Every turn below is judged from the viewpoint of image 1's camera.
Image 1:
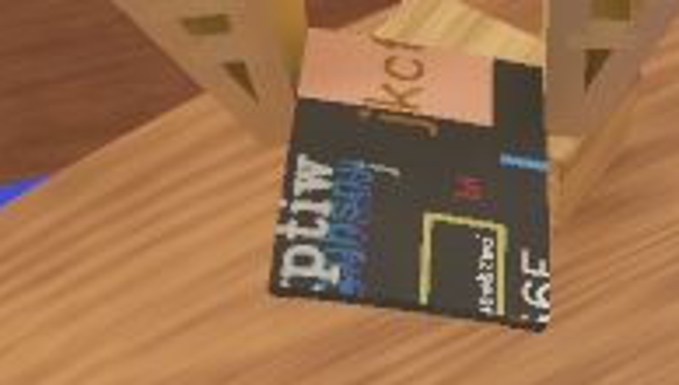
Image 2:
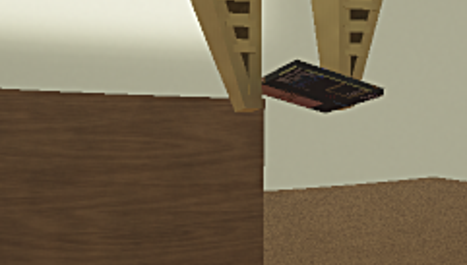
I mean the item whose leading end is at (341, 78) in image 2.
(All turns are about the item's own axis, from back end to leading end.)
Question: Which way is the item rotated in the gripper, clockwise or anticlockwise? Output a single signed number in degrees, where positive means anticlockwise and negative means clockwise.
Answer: -16
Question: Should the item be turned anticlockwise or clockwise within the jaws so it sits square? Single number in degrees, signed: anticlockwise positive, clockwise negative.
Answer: 16
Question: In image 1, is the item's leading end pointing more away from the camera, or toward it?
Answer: toward
